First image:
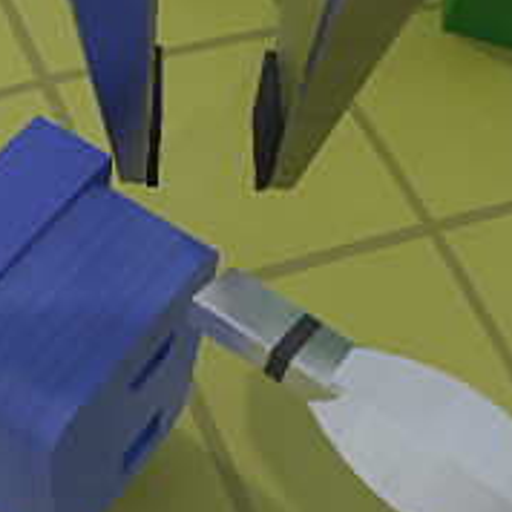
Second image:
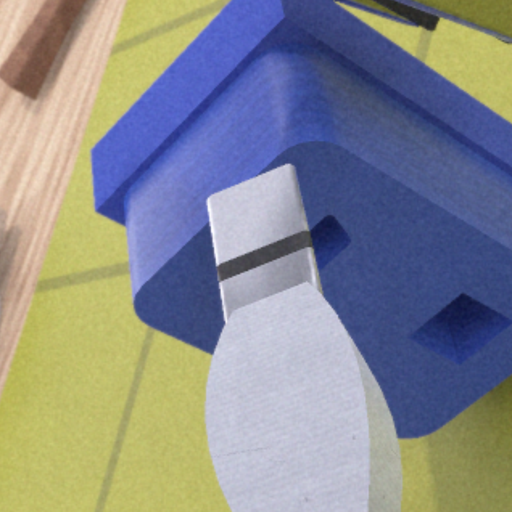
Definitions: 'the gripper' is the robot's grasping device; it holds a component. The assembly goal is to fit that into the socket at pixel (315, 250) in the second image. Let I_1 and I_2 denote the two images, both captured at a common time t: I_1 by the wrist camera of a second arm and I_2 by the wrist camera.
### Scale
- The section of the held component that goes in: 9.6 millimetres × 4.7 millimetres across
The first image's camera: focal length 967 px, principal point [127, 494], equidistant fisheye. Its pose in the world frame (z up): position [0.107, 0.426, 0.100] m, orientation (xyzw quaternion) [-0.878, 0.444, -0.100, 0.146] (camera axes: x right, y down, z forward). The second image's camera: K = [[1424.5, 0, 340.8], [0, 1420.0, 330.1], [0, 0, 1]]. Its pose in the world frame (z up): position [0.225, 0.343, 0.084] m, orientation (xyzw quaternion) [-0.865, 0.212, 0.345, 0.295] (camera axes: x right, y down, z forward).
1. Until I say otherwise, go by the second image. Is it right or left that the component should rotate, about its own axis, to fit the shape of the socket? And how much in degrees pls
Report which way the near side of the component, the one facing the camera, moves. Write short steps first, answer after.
Across its leading end, its midline runs from [217, 210] to [298, 177]
Matched to the socket, that would run from [229, 221] to [286, 166]
So it's rolled about 26° right
Final answer: 26° left
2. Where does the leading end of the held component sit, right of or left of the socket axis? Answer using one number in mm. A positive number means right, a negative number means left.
-4.7
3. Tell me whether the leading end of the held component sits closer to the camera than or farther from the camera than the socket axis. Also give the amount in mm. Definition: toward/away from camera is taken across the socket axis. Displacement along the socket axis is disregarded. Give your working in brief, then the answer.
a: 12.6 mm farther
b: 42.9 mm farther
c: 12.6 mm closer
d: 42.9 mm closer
The second image: leading end at [257, 194], socket at [315, 250]
The first image: leading end at [206, 296], socket at [152, 364]
Let g be the gap along the axis, d the offset away from the second image's camera, and s the offset to the right in the second image
s ≈ -4.7 mm
In the second image it looks -6.8 mm out along the axis: 0.71 g + 0.7 d + 0.01 s = -6.8
In the first image it looks -9.5 mm across the axis (down is positive): 0.91 d - 0.41 s = -9.5
Solving: g = 2.9 mm, d = -12.6 mm
Final answer: c
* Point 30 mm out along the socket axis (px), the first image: [364, 508]
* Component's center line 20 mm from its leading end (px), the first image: [362, 397]
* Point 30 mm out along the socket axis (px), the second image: [362, 471]
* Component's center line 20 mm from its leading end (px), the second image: [285, 340]
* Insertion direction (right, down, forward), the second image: [-0.16, -0.74, 0.66]
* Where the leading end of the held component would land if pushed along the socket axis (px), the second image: [254, 175]
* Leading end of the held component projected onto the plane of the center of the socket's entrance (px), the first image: [184, 282]
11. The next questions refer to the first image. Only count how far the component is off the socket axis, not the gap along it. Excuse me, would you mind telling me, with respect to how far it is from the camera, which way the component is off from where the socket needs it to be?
Too near the camera
